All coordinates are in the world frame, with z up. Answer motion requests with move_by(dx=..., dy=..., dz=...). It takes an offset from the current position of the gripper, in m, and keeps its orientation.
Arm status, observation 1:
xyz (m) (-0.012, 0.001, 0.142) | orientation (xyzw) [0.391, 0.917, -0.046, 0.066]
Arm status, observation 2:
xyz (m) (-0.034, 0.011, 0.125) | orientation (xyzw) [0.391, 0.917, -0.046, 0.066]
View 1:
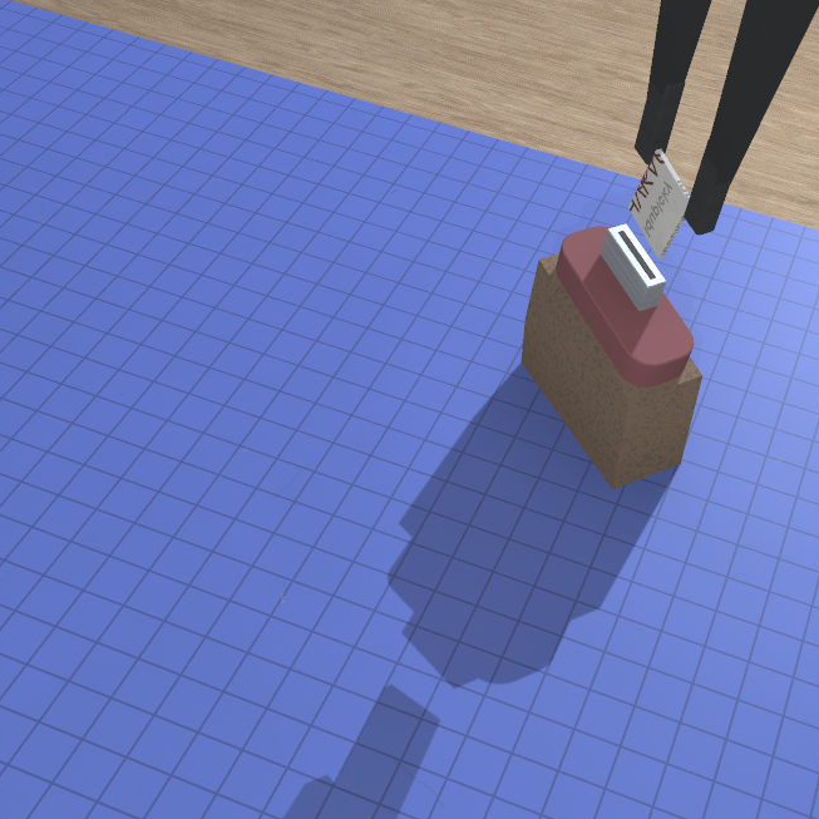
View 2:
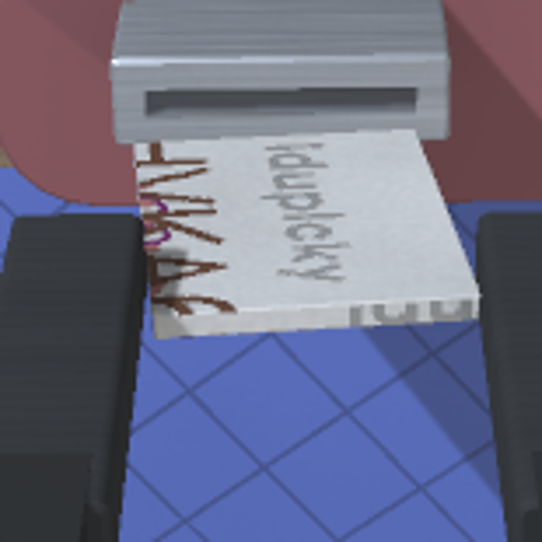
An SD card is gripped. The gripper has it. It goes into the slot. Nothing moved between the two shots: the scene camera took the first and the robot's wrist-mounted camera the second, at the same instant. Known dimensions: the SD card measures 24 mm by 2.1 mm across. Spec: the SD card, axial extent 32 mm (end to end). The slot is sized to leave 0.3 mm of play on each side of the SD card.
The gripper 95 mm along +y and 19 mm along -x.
move_by(dx=-0.019, dy=0.095, dz=0.000)

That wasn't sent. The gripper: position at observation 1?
(-0.012, 0.001, 0.142)
